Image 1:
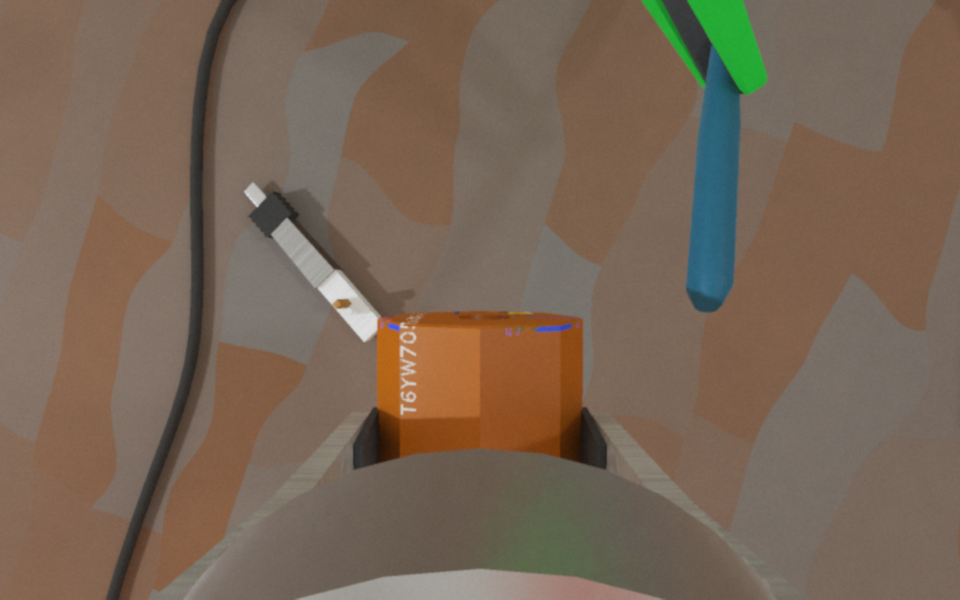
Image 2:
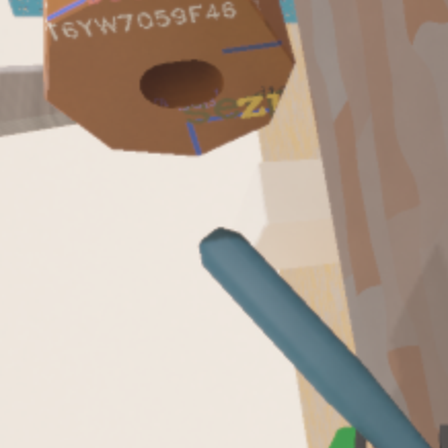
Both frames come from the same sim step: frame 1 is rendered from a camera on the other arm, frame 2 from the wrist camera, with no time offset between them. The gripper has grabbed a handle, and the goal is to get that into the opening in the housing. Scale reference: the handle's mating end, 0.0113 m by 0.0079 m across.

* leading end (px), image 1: (708, 304)
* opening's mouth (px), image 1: (484, 317)
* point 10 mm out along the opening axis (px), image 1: (484, 267)
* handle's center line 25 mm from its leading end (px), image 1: (714, 202)
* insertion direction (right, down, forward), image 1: [0.00, 1.00, 0.05]
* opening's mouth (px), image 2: (182, 84)
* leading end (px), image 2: (210, 237)
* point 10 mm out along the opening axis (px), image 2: (189, 128)
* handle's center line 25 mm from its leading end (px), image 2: (284, 316)
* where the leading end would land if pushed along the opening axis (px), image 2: (209, 227)
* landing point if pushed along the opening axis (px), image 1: (708, 318)

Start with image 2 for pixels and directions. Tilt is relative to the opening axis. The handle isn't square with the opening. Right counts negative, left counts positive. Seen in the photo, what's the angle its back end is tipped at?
-31°

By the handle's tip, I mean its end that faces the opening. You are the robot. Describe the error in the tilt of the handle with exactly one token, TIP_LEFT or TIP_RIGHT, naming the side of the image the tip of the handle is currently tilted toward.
TIP_LEFT

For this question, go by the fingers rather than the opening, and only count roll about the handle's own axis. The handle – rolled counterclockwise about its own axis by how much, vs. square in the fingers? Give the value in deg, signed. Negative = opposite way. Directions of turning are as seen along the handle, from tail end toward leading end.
-10

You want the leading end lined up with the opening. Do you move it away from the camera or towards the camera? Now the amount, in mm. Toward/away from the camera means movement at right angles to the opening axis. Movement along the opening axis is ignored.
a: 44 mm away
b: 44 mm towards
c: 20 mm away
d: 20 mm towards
b

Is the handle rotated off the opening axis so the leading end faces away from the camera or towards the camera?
towards

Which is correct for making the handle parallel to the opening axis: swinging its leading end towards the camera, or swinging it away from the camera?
away

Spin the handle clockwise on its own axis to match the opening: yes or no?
yes

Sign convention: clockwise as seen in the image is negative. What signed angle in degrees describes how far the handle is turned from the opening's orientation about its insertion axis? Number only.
4

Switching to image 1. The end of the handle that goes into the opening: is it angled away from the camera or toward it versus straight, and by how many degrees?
Toward the camera, 32°

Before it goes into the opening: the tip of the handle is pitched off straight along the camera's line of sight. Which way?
Toward the lens
